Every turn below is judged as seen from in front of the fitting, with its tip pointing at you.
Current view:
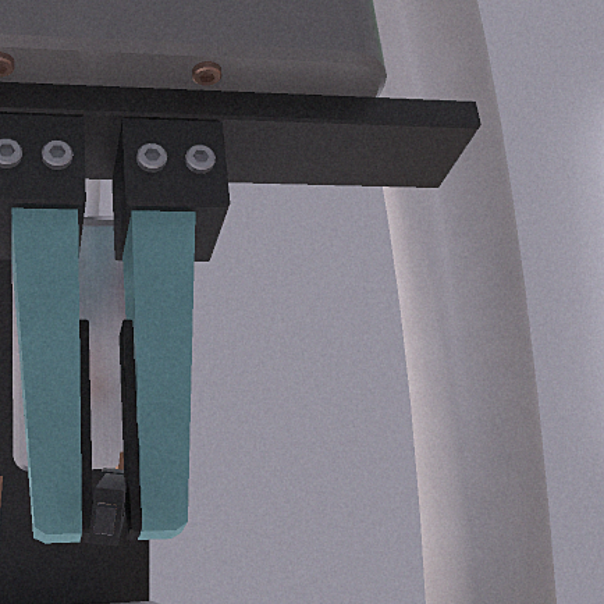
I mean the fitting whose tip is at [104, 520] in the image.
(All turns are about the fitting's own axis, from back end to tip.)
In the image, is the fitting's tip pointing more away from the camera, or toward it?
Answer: toward
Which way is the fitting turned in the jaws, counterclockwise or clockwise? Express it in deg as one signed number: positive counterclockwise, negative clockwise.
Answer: -7
